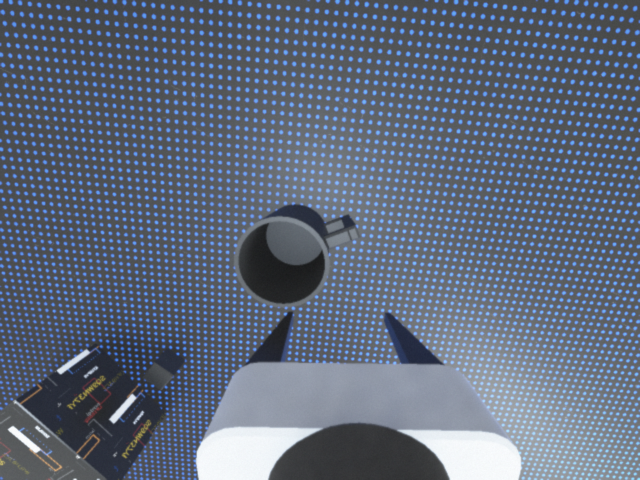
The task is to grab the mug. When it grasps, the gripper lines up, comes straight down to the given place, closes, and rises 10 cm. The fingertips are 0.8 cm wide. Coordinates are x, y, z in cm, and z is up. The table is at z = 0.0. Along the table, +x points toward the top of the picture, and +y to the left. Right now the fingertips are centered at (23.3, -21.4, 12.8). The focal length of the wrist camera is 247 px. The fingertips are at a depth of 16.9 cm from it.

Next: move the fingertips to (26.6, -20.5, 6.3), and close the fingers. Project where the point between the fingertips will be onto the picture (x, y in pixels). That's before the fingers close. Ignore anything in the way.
(325, 245)

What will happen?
It's held firmly, and lifts cleanly.

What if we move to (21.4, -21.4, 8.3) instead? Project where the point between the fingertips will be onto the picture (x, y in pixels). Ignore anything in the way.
(335, 308)

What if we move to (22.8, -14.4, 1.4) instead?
(271, 266)

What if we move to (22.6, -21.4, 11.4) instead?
(337, 315)

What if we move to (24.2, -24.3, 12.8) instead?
(382, 305)

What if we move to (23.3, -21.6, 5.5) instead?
(336, 276)

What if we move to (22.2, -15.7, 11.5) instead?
(261, 320)

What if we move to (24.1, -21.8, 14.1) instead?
(347, 317)
